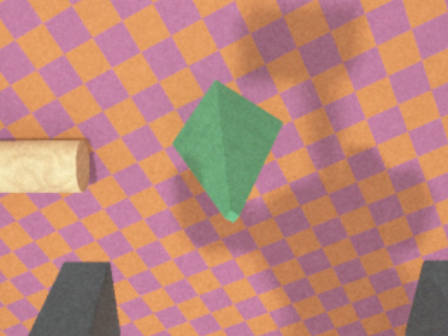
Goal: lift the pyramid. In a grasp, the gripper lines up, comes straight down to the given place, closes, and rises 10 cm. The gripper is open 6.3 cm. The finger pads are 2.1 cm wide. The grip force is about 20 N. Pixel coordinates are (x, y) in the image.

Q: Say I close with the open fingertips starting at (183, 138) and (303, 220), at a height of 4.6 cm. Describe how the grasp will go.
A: It's held firmly, and lifts cleanly.
